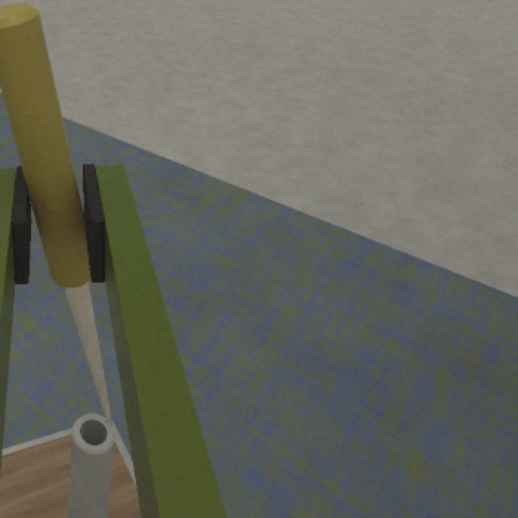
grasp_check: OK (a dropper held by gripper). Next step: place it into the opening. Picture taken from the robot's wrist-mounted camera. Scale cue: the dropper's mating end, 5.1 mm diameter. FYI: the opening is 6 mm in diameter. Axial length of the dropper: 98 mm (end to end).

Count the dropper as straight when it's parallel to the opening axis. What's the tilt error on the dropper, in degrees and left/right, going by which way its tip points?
12.1° right
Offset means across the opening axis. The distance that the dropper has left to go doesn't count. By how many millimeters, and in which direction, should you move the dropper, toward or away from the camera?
2.9 mm toward the camera
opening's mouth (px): (93, 432)
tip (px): (109, 421)
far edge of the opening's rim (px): (94, 419)
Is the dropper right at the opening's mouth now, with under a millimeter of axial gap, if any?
yes
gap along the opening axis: 0.3 mm
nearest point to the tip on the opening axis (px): (93, 431)
